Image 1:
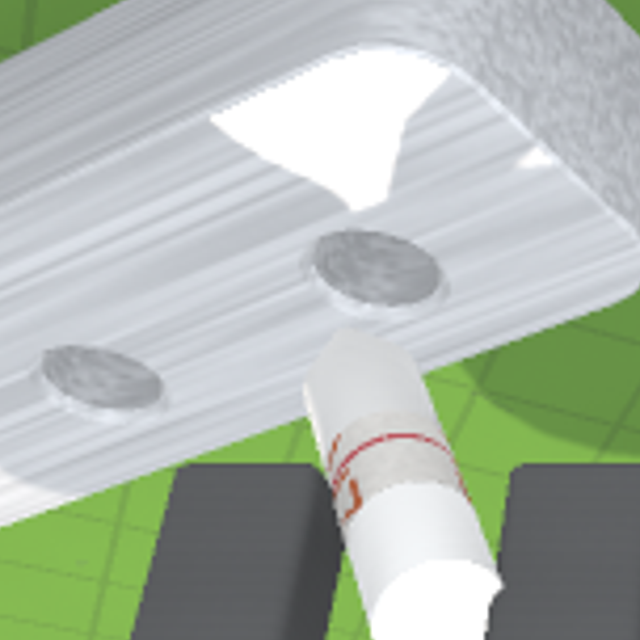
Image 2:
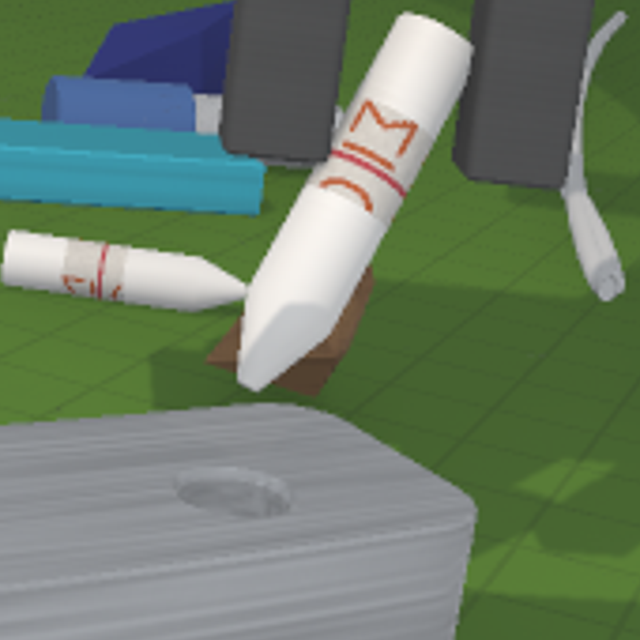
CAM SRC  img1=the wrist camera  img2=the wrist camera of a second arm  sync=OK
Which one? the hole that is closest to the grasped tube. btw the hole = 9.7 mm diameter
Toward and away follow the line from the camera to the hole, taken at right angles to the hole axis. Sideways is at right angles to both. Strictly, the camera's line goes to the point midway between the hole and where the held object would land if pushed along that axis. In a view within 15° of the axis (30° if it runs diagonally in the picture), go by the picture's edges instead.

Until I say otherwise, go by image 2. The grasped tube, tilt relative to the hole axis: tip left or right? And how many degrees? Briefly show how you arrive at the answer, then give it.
Tip at (246, 386)
30 mm back along its center line: (408, 93)
If it were straight, that would be at (292, 44)
The difference has a component of 125.7 px right
At about 11.59 px/mm, that's 125.7 / 11.59 = 10.8 mm
Its tail end leans asin(10.8 / 30) = 21° that way, so its tip points left
So: Left, 21°
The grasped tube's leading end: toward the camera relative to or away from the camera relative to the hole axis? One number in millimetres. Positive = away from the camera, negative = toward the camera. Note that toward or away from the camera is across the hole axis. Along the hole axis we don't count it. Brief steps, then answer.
Image 2: tip at (246, 386), hole at (235, 491)
Image 1: tip at (347, 339), hole at (375, 277)
Let g be the gap along the axis, d the offset away from image 2's camera, and s the offset to the right in image 2
s ≈ -0.2 mm
In image 2 it looks 9.1 mm out along the axis: 0.93 g + 0.37 d = 9.1
In image 1 it looks 5.0 mm out along the axis: 0.8 g - 0.58 d - 0.15 s = 5.0
Solving: g = 8.5 mm, d = 3.2 mm
So: 3.2
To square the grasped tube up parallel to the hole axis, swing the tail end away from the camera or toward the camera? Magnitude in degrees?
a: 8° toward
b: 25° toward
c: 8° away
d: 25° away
b
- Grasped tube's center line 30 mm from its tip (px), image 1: (422, 562)
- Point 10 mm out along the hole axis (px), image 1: (352, 380)
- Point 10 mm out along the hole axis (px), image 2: (249, 382)
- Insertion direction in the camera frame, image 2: [-0.12, 0.97, 0.20]
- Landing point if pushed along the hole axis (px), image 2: (234, 477)
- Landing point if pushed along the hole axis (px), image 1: (366, 251)
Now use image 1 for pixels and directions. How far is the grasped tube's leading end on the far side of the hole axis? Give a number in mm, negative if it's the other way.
-3.1
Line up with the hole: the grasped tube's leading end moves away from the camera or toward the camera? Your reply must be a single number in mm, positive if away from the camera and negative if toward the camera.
3.1
